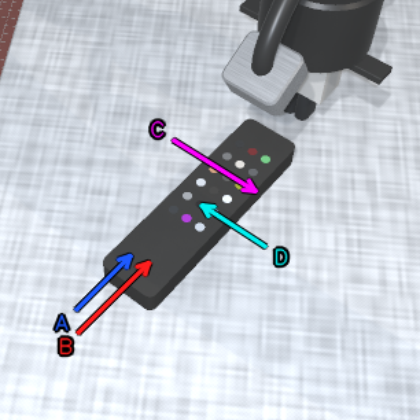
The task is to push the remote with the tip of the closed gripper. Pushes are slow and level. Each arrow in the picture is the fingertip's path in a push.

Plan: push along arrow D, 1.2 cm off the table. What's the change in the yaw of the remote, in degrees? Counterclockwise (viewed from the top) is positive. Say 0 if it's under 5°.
0
